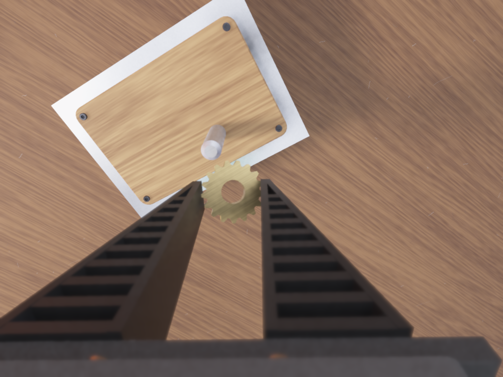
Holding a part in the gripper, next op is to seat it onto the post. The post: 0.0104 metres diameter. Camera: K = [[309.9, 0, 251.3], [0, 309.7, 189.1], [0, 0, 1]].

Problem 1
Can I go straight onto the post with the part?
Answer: Not yet. Swing the part's tail end 3 degrees left and 24 degrees away from the camera, pivoting on its leading end. Shift the part 14.6 mm left and 15.3 mm toward the camera. Then slide it straight on.
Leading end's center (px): (232, 191)
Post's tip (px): (210, 151)
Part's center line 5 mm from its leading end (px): (232, 191)
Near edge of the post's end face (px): (211, 145)
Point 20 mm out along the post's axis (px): (205, 165)
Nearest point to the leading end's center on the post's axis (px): (208, 156)
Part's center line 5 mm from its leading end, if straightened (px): (231, 195)
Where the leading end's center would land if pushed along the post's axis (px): (232, 185)
